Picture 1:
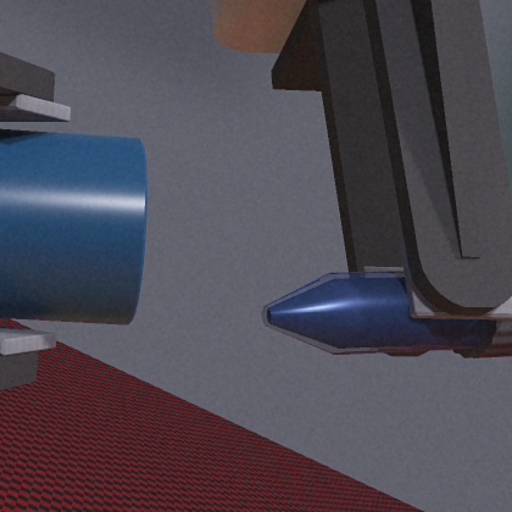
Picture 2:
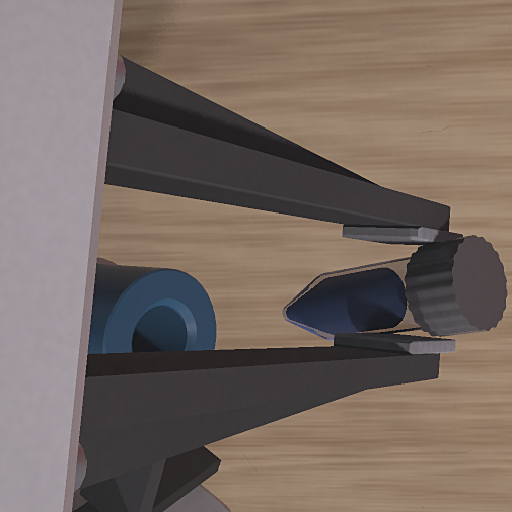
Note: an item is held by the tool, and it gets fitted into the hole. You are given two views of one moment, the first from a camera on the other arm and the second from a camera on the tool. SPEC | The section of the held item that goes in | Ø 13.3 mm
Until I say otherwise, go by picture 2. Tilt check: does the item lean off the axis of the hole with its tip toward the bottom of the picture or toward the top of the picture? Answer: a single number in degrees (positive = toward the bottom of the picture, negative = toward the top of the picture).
9.6
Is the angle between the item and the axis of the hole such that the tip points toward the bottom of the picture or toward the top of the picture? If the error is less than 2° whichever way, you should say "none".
Down
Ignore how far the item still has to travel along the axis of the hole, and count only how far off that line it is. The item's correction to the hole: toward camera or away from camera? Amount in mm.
Toward camera, 10 mm.
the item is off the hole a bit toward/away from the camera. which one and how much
away, 10 mm
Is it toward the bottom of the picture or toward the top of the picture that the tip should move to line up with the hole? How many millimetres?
Down, 8 mm
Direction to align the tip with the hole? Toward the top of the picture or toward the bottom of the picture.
Down
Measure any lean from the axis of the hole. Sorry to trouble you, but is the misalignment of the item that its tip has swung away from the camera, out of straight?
Yes
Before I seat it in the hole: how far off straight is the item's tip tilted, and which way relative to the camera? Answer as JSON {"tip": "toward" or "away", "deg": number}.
{"tip": "away", "deg": 9.0}
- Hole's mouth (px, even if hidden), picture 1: [134, 231]
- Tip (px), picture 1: [266, 315]
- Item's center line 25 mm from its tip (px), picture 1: [402, 311]
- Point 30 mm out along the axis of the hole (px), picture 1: [323, 242]
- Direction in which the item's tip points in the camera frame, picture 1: [-0.96, -0.01, -0.29]
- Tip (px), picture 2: [288, 313]
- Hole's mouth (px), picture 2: [165, 340]
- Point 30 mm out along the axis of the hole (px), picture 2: [282, 353]
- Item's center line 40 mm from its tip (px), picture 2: [447, 288]
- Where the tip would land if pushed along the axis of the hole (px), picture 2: [206, 306]
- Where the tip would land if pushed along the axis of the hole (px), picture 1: [127, 308]
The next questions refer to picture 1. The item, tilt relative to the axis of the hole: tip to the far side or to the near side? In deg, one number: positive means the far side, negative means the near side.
-12.5
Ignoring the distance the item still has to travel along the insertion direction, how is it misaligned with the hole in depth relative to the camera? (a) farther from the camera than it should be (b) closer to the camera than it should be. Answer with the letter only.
a
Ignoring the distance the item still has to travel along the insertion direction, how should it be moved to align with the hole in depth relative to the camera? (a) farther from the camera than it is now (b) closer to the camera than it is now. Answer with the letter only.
b
